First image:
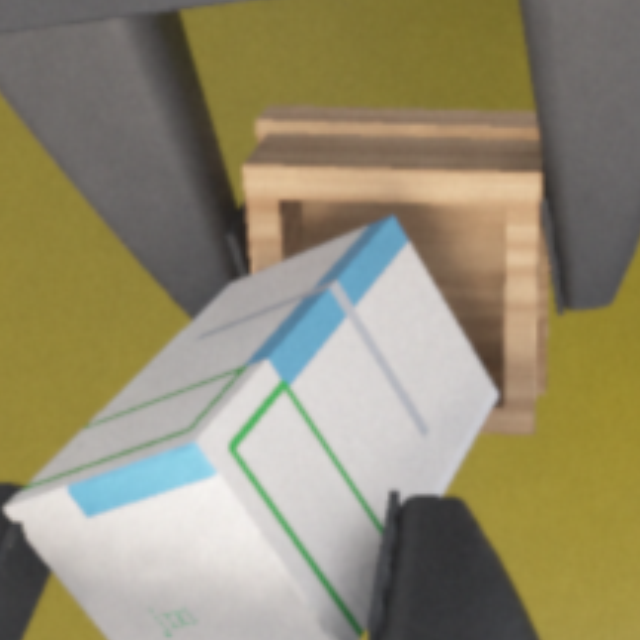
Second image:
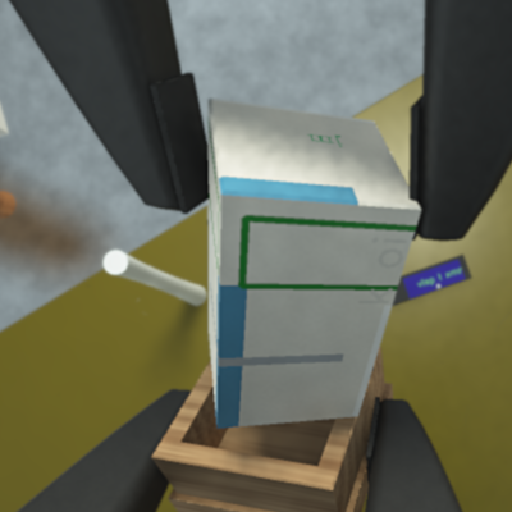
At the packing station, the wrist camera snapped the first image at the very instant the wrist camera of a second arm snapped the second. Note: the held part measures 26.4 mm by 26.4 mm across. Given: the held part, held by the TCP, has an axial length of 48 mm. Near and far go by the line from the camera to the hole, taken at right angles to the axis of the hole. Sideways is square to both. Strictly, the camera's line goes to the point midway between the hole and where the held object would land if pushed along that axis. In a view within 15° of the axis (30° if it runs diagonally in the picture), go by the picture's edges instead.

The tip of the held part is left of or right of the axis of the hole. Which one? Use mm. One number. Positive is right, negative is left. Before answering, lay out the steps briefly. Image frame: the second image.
Tip at [281, 371], hole at [275, 396]
Gap along the axis ≈ 8.5 mm
Pushed straight in, it lands at [289, 397]
Its miss has a component of 12.8 px right
Scale that way ≈ 4.76 px/mm
Offset = 12.8 / 4.76 = 2.7 mm
Final answer: 2.7

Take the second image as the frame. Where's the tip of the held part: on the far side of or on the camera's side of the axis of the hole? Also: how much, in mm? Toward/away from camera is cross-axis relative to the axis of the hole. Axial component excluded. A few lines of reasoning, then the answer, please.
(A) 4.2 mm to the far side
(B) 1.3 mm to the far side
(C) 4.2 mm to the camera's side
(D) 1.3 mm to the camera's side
The second image: tip at [281, 371], hole at [275, 396]
The first image: tip at [365, 337], hole at [395, 308]
Let g be the gap along the axis, d the offset away from the second image's camera, and s the offset to the right in the second image
s ≈ 2.7 mm
In the second image it looks 4.5 mm out along the axis: 0.65 g + 0.76 d - 0.01 s = 4.5
In the first image it looks -2.7 mm across the axis (right is positive): 0.78 d - 0.63 s = -2.7
Solving: g = 8.5 mm, d = -1.3 mm
Final answer: D

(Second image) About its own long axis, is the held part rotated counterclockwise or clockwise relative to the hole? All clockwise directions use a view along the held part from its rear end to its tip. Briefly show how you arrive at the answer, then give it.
Across its tip, its midline runs from [214, 375] to [341, 368]
Matched to the hole, that would run from [221, 351] to [340, 391]
So it's rolled about 29° counterclockwise
Final answer: Counterclockwise

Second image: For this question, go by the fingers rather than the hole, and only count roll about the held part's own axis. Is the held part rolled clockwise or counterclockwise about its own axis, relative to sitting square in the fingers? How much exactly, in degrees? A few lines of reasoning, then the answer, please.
Across its tip, its midline runs from [214, 375] to [341, 368]
Square in the fingers, that would run from [221, 351] to [340, 392]
So it's rolled about 30° counterclockwise
Final answer: 30° counterclockwise

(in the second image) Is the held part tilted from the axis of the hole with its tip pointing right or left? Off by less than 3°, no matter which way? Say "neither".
Left

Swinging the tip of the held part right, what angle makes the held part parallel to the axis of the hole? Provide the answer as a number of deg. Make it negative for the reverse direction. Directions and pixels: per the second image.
16
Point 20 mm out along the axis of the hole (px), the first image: [376, 374]
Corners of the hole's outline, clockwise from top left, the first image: [277, 198], [506, 205], [504, 408], [293, 402]
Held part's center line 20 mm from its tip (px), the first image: [297, 423]
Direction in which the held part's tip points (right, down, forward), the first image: [0.28, -0.54, 0.80]
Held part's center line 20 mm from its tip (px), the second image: [291, 298]
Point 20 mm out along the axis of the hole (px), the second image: [253, 332]
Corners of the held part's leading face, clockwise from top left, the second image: [210, 329], [330, 327], [355, 416], [219, 427]
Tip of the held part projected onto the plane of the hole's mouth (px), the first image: [373, 310]
